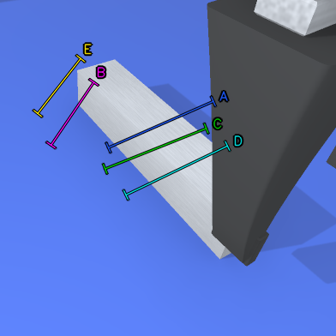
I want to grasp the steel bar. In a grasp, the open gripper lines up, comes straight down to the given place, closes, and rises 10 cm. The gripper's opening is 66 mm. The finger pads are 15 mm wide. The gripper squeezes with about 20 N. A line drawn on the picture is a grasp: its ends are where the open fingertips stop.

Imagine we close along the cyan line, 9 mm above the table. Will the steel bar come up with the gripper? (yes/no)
yes
